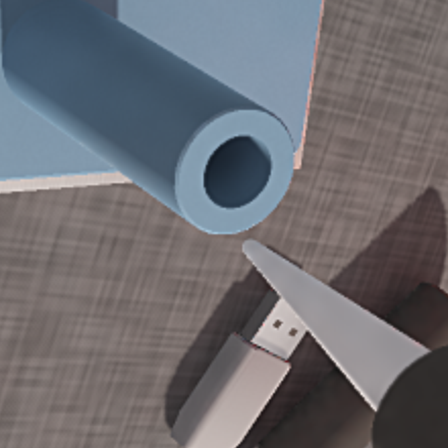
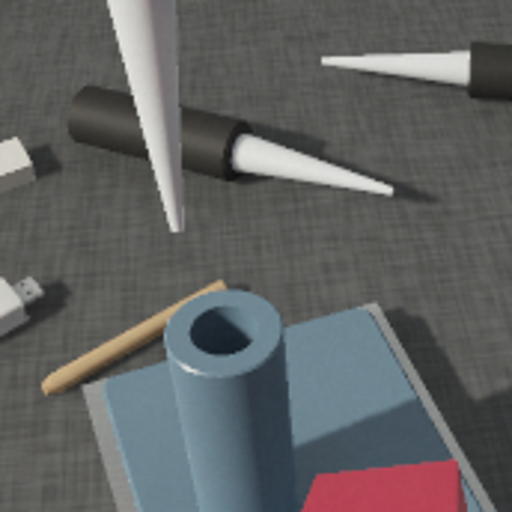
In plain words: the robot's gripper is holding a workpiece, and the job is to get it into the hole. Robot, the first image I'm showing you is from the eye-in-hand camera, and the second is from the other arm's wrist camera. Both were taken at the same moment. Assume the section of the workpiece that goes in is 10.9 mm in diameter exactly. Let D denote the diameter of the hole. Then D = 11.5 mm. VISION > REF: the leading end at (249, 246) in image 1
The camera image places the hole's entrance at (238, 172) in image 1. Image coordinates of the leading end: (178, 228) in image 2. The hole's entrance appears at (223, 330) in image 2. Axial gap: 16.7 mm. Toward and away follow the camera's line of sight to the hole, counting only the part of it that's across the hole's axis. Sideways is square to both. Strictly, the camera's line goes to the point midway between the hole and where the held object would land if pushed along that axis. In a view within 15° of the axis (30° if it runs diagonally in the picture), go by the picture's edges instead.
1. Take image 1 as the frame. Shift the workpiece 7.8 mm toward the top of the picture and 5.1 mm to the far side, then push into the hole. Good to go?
Not yet. Swing the workpiece's tail end 4° toward the top of the picture and 6° to the far side, pivoting on its leading end. Then make that move, and guide it straight in.
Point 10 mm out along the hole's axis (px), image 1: (277, 198)
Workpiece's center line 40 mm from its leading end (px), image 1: (404, 382)
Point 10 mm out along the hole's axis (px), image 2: (217, 287)
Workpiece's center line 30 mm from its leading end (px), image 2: (151, 61)
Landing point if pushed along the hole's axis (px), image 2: (189, 302)
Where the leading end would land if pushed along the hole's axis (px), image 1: (183, 200)

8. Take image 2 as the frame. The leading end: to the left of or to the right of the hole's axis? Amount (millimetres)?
Left, 5.0 mm

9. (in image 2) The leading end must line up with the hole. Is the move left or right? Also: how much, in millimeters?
Right, 5.0 mm
